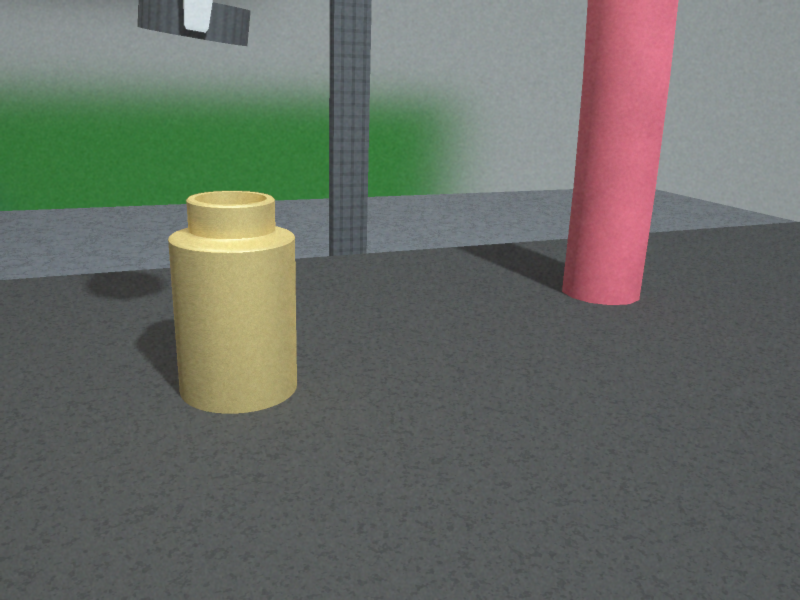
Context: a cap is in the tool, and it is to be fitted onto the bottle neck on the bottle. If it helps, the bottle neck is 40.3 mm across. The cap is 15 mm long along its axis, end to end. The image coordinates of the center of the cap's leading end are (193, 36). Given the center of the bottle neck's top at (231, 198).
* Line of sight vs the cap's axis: 89 degrees
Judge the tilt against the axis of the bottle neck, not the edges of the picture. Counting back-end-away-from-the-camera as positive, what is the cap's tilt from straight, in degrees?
-3 degrees
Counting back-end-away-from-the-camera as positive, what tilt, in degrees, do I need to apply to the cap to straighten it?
3 degrees
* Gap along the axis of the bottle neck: 0.071 m
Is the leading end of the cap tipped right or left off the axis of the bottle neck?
Left
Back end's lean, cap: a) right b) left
a
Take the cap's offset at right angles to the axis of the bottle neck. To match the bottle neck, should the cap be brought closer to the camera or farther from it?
Closer
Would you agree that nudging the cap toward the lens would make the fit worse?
No
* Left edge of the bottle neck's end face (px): (188, 198)
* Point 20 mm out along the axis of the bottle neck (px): (229, 154)
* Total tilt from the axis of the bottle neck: 8 degrees
